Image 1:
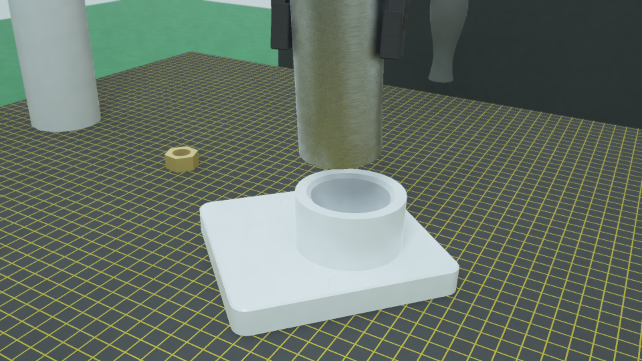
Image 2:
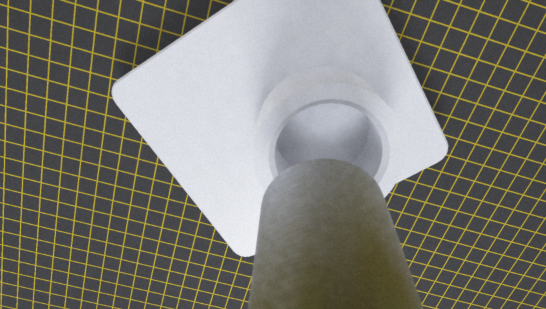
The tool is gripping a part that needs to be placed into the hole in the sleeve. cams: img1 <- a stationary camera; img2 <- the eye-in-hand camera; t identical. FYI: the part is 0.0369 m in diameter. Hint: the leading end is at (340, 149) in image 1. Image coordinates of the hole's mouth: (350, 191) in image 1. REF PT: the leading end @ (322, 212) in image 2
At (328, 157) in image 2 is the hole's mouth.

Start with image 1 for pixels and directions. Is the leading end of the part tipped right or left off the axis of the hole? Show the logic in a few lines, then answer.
Leading end at (340, 149)
50 mm back along its center line: (337, 38)
If it were straight, that would be at (344, 36)
The difference has a component of 6.6 px left
At about 2.47 px/mm, that's 6.6 / 2.47 = 2.7 mm
Its rear end leans asin(2.7 / 50) = 3° that way, so its leading end points right
Final answer: Right

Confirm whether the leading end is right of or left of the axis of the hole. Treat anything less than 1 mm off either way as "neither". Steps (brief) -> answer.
Leading end at (340, 149), hole at (350, 191)
Gap along the axis ≈ 24.0 mm
Pushed straight in, it lands at (338, 197)
Its miss has a component of 12.1 px left
Scale that way ≈ 2.14 px/mm
Offset = 12.1 / 2.14 = 5.7 mm
Final answer: Left

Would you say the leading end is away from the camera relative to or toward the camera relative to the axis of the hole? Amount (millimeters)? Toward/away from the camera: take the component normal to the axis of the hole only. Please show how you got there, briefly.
Image 1: leading end at (340, 149), hole at (350, 191)
Image 2: leading end at (322, 212), hole at (328, 157)
Let g be the gap along the axis, d the offset away from image 1's camera, and s the offset to the right in image 1
s ≈ -5.6 mm
In image 1 it looks 18.6 mm out along the axis: 0.89 g + 0.45 d + 0.01 s = 18.6
In image 2 it looks 15.1 mm out along the axis: 0.42 g - 0.9 d + 0.14 s = 15.1
Solving: g = 24.2 mm, d = -6.4 mm
Final answer: Toward, 6.4 mm

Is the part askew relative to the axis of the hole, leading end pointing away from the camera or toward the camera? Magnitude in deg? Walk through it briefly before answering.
Leading end at (340, 149)
50 mm back along its center line: (337, 38)
If it were straight, that would be at (344, 36)
The difference has a component of 2.1 px toward the camera
At about 0.52 px/mm, that's 2.1 / 0.52 = 4.0 mm
Its rear end leans asin(4.0 / 50) = 5° that way, so its leading end points away from the camera
Final answer: Away, 5 deg
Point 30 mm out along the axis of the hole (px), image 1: (353, 132)
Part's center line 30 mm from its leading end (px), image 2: (330, 290)
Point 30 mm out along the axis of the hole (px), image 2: (342, 201)
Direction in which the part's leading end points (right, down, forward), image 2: [0.05, -0.48, 0.88]
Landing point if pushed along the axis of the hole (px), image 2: (315, 176)
